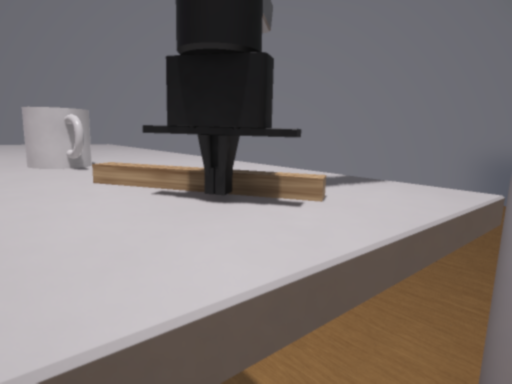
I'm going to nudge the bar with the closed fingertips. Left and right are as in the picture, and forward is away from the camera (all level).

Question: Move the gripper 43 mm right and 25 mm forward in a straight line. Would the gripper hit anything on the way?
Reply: Yes.
